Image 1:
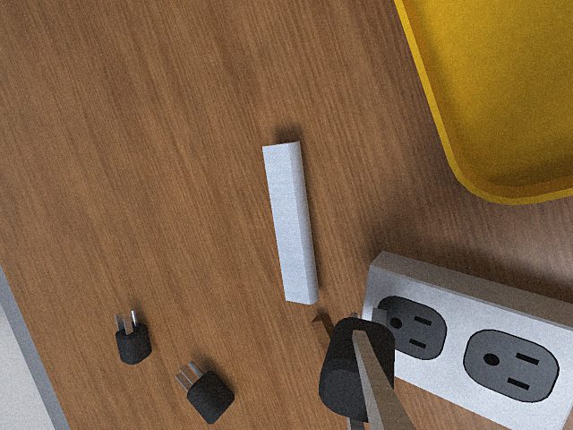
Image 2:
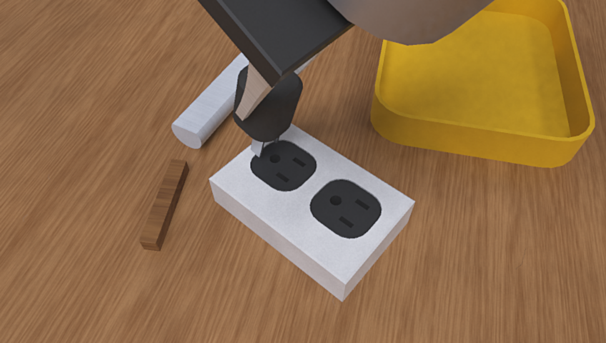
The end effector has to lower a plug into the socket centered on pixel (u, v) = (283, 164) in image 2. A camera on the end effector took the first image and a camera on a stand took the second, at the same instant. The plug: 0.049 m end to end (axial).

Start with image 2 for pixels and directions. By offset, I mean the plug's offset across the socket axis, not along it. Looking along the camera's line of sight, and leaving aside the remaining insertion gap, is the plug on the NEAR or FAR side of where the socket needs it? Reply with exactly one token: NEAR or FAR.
FAR
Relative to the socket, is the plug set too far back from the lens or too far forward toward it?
Too far back from the lens, 13.5 mm.
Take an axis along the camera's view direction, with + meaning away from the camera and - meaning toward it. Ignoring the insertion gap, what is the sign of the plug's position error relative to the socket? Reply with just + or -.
+
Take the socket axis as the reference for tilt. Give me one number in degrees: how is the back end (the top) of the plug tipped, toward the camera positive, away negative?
+10°
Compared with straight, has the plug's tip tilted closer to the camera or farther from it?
Farther from the camera.
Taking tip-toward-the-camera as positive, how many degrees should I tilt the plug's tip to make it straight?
10 degrees
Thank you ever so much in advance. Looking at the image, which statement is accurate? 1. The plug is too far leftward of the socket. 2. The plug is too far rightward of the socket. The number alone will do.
1
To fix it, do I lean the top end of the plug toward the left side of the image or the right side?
Left side
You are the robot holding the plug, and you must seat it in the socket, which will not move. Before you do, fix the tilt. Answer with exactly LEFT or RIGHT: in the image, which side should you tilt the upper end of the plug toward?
LEFT
